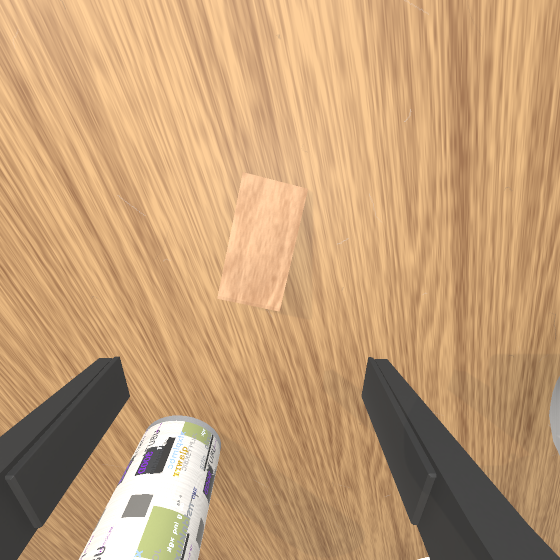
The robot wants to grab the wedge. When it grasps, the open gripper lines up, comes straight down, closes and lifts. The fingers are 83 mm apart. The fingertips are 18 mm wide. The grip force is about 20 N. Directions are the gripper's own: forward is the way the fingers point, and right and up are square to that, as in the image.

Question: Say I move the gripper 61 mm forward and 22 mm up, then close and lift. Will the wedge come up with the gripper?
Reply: No
